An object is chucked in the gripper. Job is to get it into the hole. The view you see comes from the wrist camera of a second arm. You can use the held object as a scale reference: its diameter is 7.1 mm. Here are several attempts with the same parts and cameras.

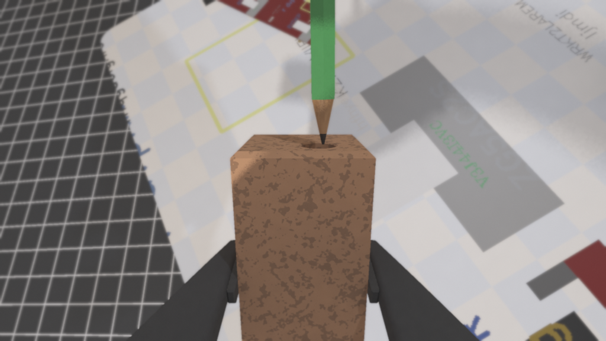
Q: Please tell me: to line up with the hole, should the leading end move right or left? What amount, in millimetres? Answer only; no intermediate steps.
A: 1.3 mm left
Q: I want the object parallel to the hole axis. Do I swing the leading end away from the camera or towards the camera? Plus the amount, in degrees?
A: 1° towards
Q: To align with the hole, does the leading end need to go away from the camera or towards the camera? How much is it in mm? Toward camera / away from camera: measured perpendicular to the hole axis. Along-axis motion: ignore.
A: 1.3 mm away
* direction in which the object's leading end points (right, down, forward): [0.02, 0.96, 0.28]

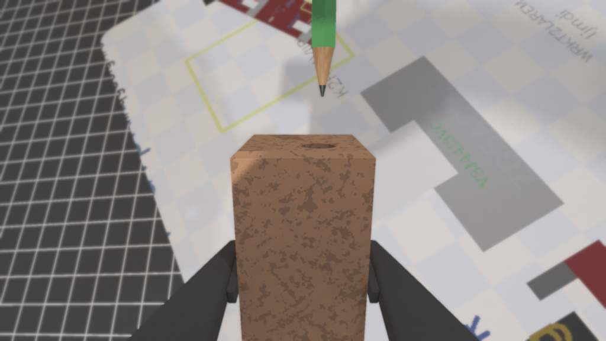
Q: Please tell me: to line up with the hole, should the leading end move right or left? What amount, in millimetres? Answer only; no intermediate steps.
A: 0.9 mm left
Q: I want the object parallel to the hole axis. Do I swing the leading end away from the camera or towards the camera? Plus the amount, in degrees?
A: 0°
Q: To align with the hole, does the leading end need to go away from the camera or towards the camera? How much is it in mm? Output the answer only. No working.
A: 0.1 mm towards
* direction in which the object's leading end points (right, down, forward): [0.00, 0.96, 0.27]

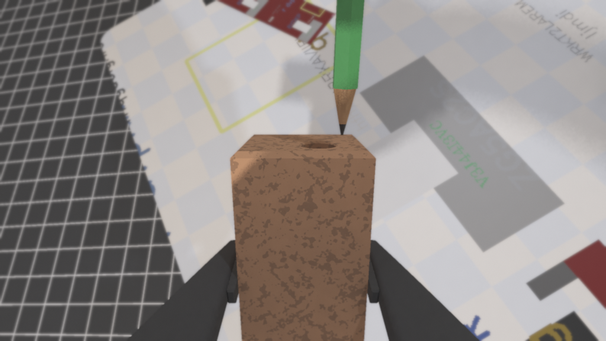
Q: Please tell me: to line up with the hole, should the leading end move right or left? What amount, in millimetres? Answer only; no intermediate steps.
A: 6.6 mm left
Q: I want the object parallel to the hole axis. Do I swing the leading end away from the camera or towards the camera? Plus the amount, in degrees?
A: 7° towards
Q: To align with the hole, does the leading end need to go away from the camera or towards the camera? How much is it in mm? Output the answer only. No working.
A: 2.7 mm away
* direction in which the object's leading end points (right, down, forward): [-0.01, 0.93, 0.38]

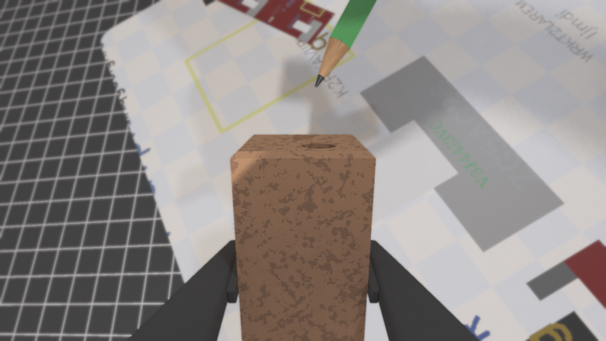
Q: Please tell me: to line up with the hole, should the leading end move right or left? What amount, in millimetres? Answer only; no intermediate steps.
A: 0.9 mm right
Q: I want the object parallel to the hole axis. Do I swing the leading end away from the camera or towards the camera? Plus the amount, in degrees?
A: 11° away
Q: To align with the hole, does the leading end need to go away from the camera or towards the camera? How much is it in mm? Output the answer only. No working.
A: 2.1 mm away
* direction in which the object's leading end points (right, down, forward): [-0.49, 0.87, 0.09]

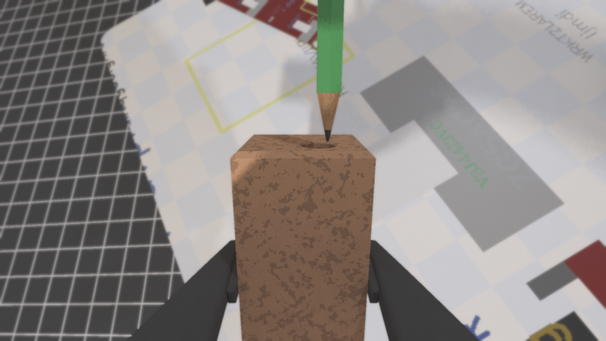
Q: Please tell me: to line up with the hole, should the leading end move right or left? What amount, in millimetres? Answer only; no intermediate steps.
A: 2.6 mm left
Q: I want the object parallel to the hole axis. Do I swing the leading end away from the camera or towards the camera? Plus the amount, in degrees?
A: 0°
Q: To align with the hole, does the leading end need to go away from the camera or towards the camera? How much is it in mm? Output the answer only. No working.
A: 5.7 mm away
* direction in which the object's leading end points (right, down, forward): [0.00, 0.96, 0.27]

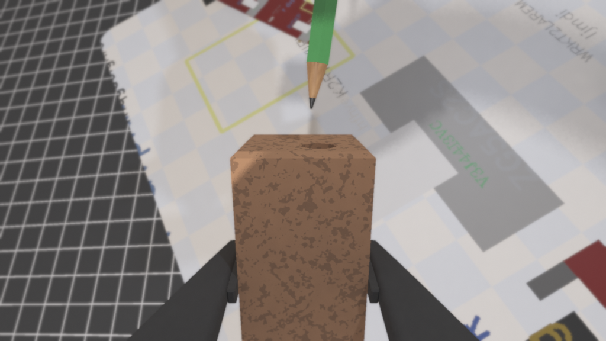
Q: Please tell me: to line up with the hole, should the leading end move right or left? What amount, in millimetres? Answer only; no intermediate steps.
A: 2.3 mm right
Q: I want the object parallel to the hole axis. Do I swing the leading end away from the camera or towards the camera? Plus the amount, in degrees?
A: 3° away
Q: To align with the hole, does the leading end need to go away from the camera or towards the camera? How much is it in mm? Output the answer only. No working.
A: 3.0 mm towards
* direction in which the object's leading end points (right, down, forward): [-0.13, 0.97, 0.22]

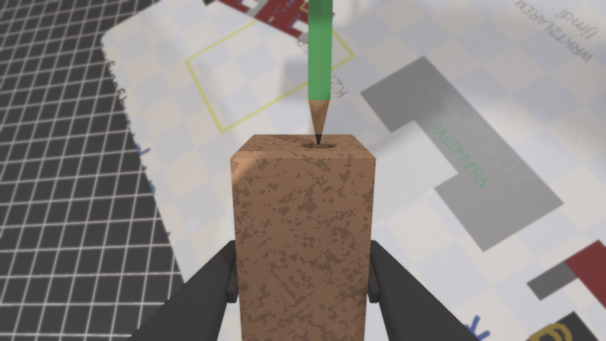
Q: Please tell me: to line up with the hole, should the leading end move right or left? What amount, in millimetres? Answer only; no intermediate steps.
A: 0.0 mm
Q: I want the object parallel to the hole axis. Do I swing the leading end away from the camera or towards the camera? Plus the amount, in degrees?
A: 0°
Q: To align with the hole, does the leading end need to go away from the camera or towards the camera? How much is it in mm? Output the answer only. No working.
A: 0.0 mm
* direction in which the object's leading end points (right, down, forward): [0.00, 0.96, 0.27]

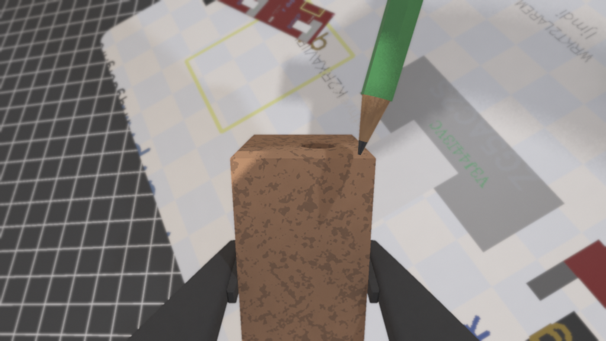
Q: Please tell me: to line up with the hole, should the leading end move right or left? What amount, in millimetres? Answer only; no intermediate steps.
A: 10.3 mm left
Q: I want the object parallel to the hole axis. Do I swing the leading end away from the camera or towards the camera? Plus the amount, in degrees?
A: 3° away
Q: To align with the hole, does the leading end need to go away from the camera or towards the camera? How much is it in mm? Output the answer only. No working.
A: 20.3 mm away
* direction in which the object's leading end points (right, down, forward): [-0.24, 0.94, 0.23]
